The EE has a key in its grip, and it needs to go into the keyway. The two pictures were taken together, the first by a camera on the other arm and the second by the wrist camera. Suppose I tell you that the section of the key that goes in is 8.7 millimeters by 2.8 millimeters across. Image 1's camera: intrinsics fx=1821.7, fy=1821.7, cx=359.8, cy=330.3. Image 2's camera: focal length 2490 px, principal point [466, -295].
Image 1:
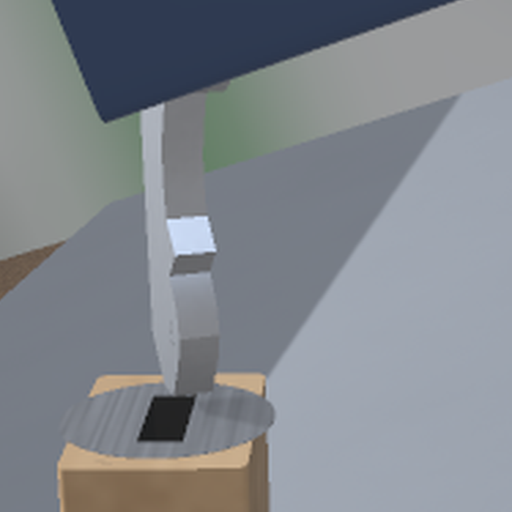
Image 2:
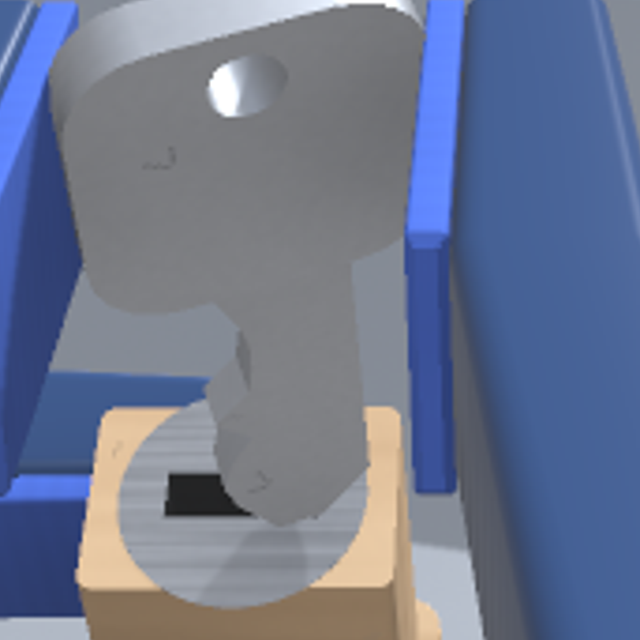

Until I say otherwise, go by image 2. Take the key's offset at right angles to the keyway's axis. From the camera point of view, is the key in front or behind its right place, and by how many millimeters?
In front, 2 mm

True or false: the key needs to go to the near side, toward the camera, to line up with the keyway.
False

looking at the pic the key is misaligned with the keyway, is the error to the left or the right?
to the right

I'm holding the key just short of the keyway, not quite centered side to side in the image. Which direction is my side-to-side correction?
Leftward.

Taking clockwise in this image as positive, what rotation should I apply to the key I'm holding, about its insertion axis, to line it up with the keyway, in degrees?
+20°

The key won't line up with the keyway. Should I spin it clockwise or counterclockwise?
Spin it 20° clockwise.

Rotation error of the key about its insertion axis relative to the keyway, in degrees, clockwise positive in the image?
-20

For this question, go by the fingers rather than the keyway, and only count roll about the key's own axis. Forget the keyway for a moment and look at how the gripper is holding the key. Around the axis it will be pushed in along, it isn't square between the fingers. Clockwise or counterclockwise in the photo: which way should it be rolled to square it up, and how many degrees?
clockwise, 20 degrees

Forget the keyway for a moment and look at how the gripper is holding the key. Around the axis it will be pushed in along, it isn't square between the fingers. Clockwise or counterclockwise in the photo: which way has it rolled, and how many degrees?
counterclockwise, 20 degrees

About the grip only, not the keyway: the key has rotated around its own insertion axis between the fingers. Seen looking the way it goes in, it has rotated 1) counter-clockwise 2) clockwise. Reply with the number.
1
